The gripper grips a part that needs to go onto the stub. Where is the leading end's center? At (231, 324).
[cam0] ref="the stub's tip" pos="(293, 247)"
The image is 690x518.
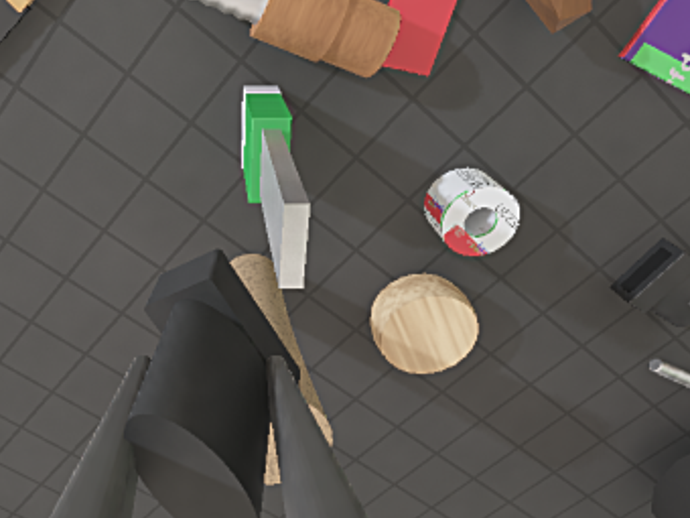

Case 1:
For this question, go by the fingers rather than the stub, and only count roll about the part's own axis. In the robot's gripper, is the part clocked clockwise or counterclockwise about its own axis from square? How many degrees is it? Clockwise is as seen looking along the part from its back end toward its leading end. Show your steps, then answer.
Across its leading end, its midline runs from (201, 336) to (263, 311)
Square in the fingers, that would run from (195, 320) to (267, 328)
So it's rolled about 32° counterclockwise
Answer: Counterclockwise, 32 deg
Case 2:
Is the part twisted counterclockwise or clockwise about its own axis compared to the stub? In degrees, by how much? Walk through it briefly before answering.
Across its leading end, its midline runs from (201, 336) to (263, 311)
Matched to the stub, that would run from (195, 320) to (267, 328)
So it's rolled about 32° counterclockwise
Answer: Counterclockwise, 32 deg
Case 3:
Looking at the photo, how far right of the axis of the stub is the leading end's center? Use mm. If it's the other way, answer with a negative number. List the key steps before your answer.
Leading end at (231, 324), stub at (293, 247)
Gap along the axis ≈ 31.7 mm
Pushed straight on, it lands at (226, 245)
Its miss has a component of 65.8 px left
Scale that way ≈ 4.11 px/mm
Offset = 65.8 / 4.11 = 16.0 mm
Answer: -16.0
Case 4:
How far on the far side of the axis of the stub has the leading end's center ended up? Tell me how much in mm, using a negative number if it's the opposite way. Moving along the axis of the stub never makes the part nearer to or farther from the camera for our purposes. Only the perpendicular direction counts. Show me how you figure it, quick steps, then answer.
Leading end at (231, 324), stub at (293, 247)
Gap along the axis ≈ 31.7 mm
Pushed straight on, it lands at (226, 245)
Its miss has a component of 13.2 px towards the camera
Scale that way ≈ 3.59 px/mm
Offset = 13.2 / 3.59 = 3.7 mm
Answer: -3.7
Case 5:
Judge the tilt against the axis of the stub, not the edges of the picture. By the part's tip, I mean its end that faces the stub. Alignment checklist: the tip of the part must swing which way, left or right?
left
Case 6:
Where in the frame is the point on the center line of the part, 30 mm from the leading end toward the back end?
(202, 448)
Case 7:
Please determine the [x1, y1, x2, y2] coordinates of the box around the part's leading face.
[157, 246, 302, 392]
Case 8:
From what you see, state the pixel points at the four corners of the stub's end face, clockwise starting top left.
(284, 204), (310, 204), (302, 288), (278, 288)
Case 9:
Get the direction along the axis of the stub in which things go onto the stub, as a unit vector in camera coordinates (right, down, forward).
[0.00, -0.44, 0.90]
